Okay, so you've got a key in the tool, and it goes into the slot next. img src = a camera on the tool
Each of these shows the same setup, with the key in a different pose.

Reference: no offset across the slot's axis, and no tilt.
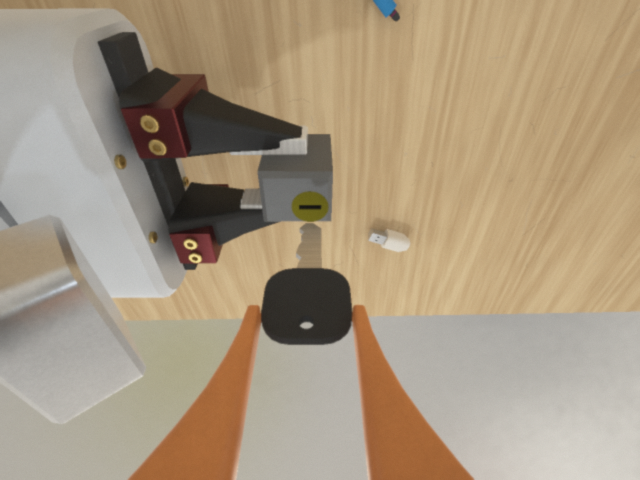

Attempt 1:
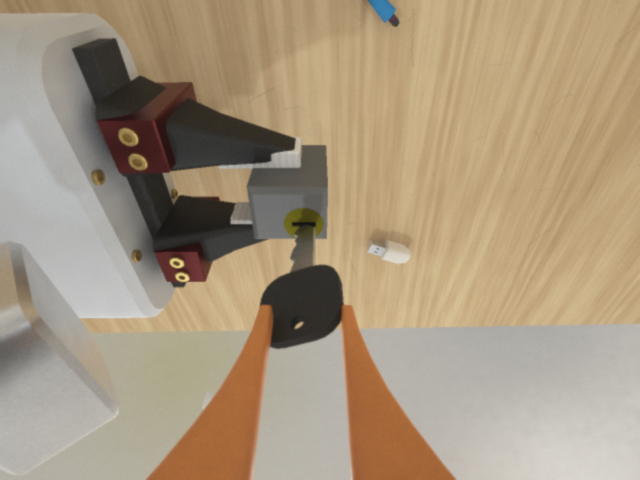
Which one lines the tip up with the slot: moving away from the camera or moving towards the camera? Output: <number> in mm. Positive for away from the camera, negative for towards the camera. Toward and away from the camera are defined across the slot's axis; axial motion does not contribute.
-1.5
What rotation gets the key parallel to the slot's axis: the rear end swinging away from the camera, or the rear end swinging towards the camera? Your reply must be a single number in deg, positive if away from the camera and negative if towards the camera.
1
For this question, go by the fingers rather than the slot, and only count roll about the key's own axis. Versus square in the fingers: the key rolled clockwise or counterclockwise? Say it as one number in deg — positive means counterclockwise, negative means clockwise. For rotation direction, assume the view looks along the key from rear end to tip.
22

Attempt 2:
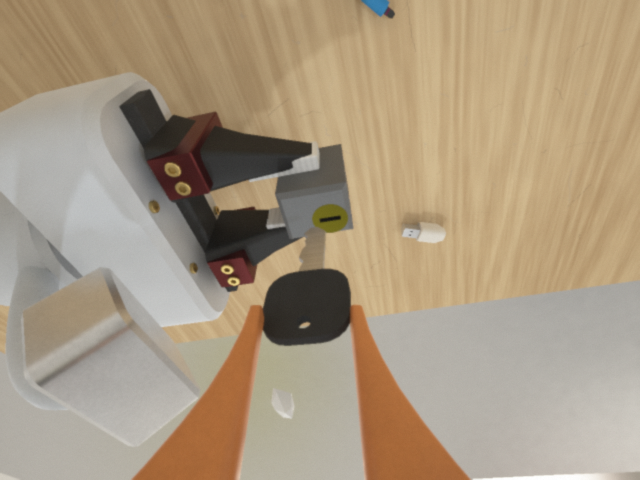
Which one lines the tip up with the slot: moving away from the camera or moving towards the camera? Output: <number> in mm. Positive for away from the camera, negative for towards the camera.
4.3
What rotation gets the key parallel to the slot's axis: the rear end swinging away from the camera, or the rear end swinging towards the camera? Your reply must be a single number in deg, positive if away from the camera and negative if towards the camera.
3
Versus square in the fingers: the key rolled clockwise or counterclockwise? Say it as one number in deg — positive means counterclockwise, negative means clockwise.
12

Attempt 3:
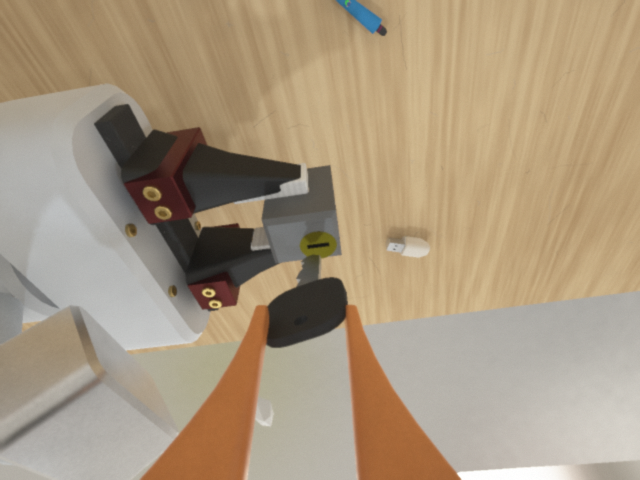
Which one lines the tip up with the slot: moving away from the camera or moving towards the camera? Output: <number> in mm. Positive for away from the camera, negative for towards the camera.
-2.0
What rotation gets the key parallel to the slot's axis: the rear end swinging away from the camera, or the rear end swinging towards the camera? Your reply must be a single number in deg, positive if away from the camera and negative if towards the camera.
20
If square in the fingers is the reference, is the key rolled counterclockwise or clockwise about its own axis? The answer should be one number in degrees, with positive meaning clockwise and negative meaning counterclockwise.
-22

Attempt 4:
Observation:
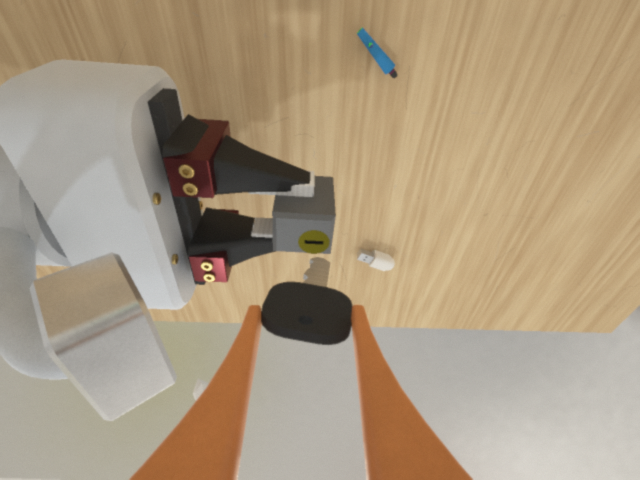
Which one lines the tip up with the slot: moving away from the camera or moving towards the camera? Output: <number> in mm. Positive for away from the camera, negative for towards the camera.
11.6
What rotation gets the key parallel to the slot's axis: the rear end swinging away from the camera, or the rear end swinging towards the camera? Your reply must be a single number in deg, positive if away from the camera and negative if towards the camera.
21
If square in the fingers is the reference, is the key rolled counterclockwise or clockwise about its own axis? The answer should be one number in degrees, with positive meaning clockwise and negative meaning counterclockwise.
9

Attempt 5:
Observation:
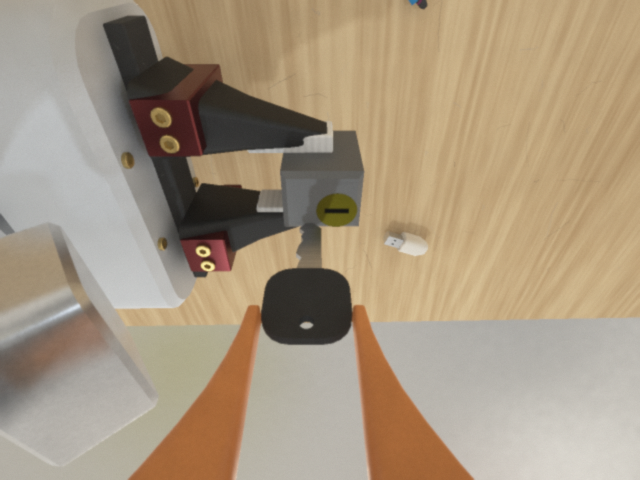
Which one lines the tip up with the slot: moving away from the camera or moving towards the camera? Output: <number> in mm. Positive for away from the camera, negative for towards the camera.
-5.9
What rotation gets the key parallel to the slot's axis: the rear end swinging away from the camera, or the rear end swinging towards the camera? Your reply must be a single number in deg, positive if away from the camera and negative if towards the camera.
0
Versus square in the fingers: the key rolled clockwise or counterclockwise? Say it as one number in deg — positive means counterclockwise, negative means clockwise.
0

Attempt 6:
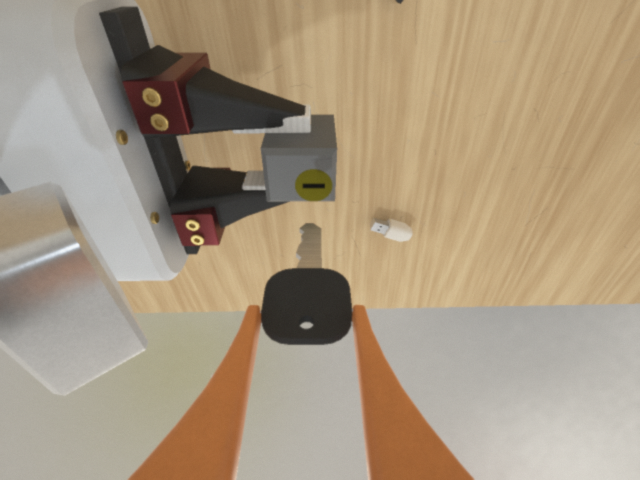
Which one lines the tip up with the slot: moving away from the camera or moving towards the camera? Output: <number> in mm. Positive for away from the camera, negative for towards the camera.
-7.0
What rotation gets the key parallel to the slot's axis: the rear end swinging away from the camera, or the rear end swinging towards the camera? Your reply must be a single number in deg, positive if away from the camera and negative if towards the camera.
0
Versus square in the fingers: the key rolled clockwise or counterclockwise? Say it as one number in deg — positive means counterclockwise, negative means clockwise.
0

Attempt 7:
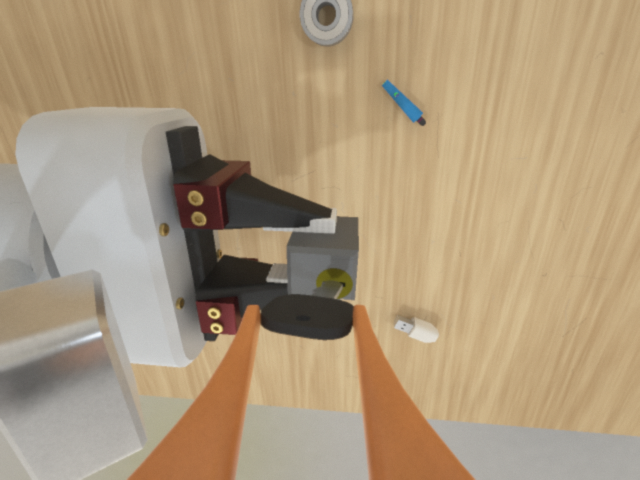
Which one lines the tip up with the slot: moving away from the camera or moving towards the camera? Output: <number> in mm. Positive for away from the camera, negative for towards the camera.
1.6
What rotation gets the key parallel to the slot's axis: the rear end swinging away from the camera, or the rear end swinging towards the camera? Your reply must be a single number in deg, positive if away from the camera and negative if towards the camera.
18
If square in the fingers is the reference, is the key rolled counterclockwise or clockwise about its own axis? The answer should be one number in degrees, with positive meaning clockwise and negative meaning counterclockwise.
4
